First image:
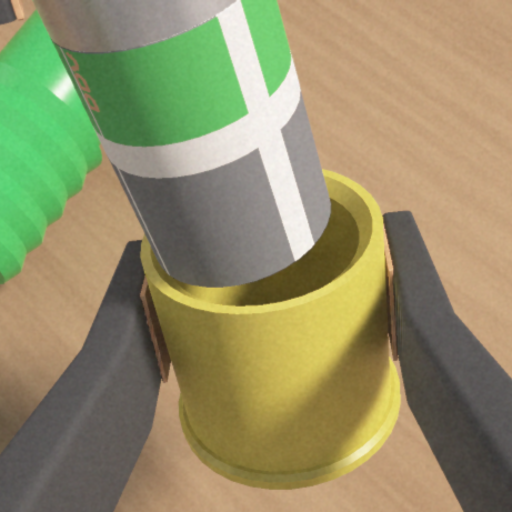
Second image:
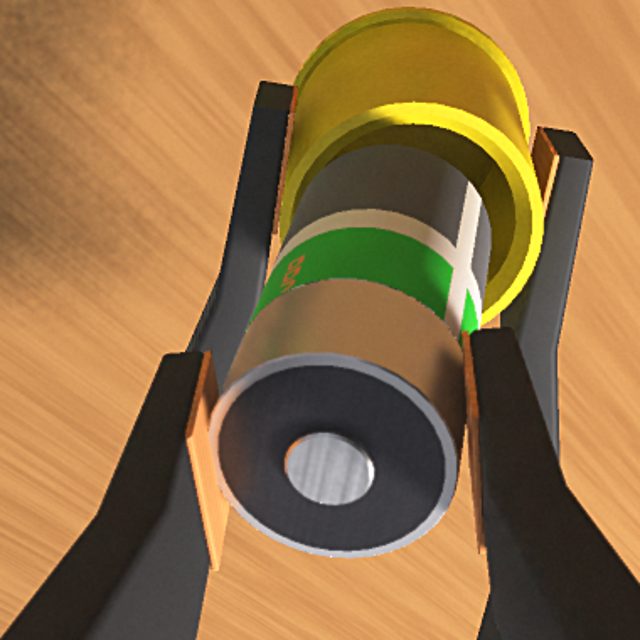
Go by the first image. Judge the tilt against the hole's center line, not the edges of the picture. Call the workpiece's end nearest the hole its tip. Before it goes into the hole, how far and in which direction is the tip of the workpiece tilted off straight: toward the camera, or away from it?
2° away from the camera

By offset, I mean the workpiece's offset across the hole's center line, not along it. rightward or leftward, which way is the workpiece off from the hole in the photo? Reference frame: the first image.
leftward

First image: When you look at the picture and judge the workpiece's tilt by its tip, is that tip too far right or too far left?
The tip is too far right.
